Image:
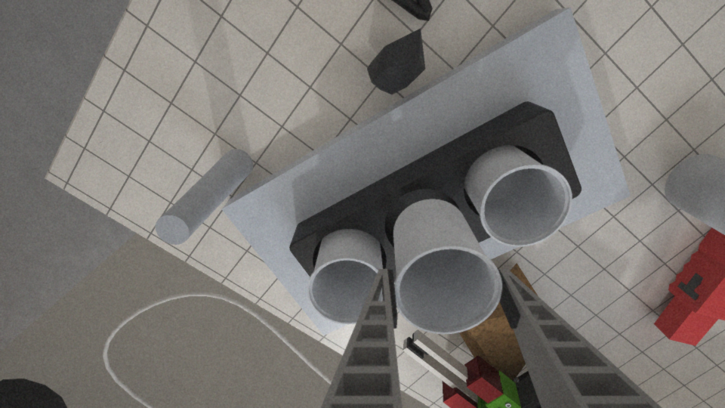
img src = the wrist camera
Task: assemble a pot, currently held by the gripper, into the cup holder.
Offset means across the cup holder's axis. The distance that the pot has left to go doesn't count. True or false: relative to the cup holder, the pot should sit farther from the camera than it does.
True
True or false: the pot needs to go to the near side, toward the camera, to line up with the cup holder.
False
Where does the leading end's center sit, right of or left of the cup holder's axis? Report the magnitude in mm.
2.3 mm right
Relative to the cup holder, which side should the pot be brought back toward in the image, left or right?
Left
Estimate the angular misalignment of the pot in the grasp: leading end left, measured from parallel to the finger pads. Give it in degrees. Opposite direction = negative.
-1
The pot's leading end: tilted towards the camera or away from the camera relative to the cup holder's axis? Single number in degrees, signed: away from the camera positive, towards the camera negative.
0
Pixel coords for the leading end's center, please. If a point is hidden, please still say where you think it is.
[429, 232]
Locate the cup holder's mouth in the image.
[423, 225]
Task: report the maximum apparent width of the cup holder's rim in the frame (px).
78
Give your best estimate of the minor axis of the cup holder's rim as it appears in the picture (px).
68
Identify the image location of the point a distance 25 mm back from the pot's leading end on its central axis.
[437, 256]
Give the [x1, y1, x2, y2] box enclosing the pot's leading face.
[393, 199, 466, 263]
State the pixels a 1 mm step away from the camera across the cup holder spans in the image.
1.4
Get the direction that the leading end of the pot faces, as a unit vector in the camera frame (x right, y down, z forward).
[0.02, -0.41, 0.91]
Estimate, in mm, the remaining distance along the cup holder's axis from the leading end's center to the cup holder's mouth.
21.4 mm
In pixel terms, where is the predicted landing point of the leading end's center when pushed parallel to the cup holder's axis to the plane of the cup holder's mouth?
[424, 215]
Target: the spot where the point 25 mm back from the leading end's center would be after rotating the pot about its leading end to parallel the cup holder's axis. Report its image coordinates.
[437, 256]
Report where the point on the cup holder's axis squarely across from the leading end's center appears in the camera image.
[428, 242]
